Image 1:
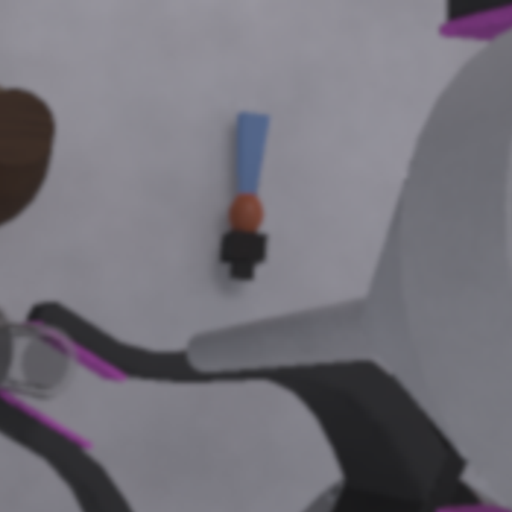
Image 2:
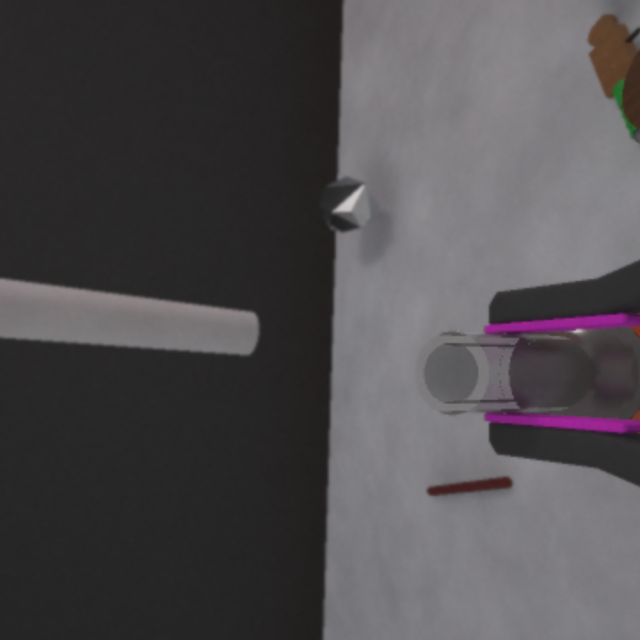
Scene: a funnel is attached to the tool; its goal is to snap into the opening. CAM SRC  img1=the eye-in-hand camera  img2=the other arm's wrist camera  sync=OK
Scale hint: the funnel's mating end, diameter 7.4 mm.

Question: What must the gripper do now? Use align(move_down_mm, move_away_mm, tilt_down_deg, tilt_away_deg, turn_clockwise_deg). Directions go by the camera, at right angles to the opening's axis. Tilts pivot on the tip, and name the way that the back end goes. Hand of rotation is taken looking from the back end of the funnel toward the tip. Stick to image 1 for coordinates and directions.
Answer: align(5.2, -1.9, 8, 8, 0)
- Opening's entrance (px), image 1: (45,362)
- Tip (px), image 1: (204,351)
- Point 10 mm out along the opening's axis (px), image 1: (75,367)
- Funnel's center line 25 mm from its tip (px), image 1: (319,335)
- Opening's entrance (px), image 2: (449,373)
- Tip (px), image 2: (249,333)
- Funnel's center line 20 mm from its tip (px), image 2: (109,319)
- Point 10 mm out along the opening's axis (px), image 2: (406,373)
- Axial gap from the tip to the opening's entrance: 40 mm
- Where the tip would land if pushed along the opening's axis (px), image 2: (448,339)
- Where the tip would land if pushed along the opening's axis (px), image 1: (57,335)
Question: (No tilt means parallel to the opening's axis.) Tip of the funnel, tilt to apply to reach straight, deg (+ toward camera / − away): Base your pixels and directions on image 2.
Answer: -11°
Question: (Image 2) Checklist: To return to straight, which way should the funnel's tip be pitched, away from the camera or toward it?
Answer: The tip should be pitched 11° away from the camera.
